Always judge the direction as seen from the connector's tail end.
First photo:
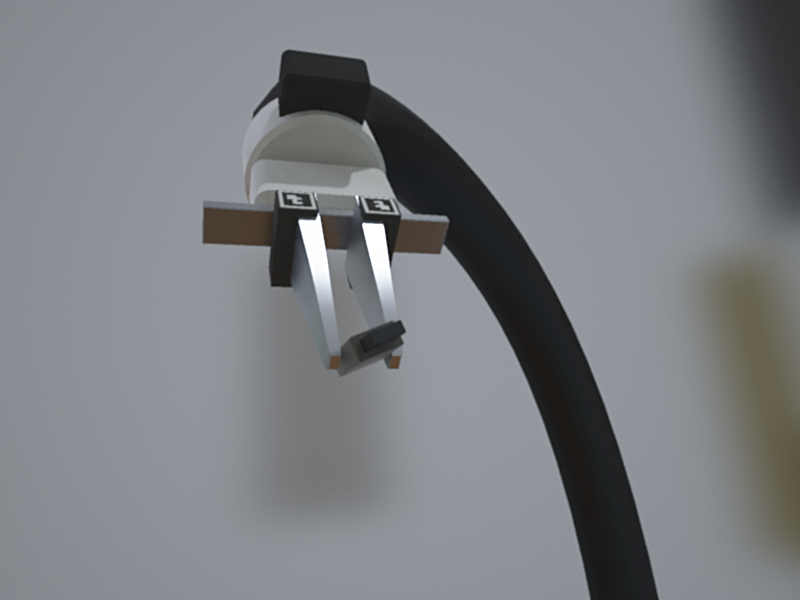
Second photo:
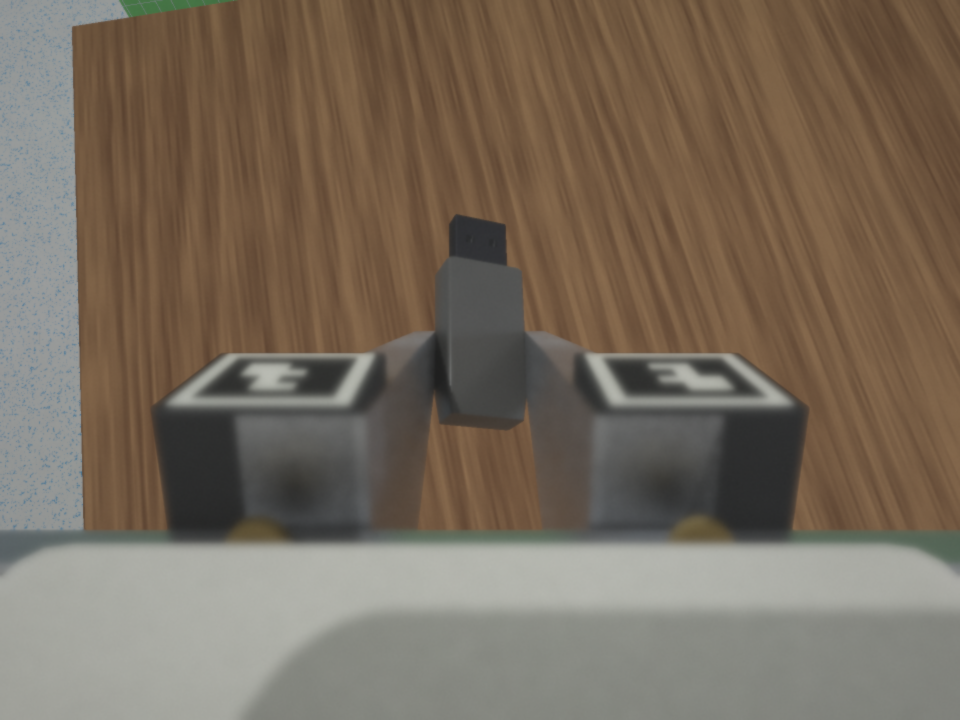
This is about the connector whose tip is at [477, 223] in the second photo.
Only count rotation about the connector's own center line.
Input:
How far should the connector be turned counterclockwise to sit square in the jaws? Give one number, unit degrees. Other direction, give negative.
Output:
21.8

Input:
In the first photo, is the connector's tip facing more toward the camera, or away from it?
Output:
toward
